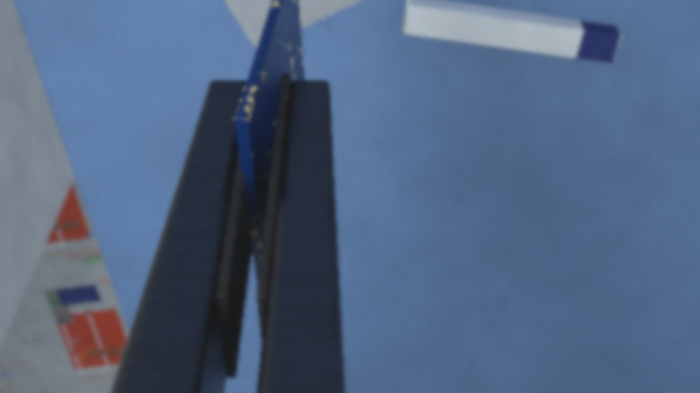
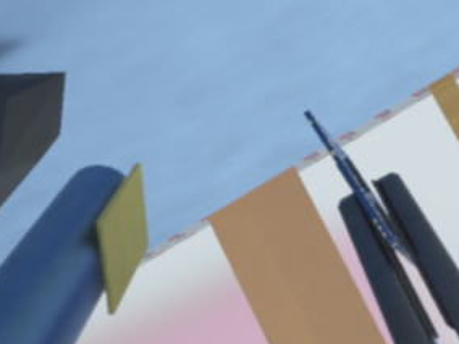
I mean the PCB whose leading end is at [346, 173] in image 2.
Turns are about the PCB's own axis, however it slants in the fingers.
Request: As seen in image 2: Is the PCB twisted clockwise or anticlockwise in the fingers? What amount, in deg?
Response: anticlockwise, 5.7°
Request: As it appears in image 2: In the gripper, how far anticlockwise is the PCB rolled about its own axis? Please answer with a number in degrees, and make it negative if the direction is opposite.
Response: 5.7
